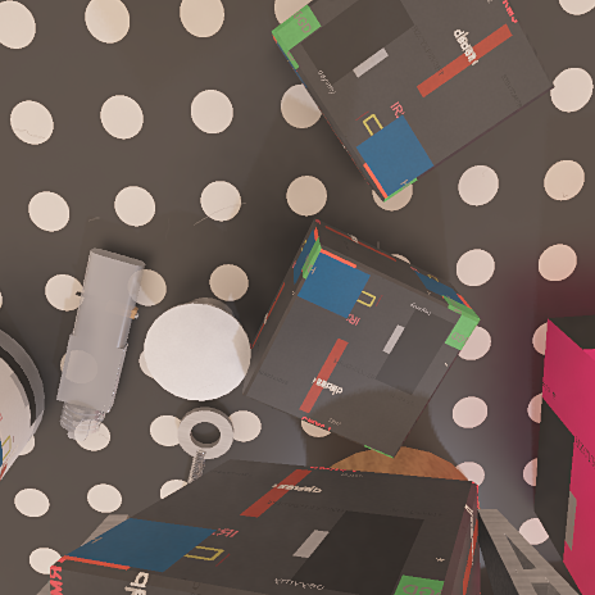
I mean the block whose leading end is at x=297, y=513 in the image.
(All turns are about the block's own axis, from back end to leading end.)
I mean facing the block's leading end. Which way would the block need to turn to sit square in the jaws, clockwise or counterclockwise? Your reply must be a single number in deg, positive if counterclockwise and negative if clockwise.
+21
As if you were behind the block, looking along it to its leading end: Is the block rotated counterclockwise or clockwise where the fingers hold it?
Counterclockwise
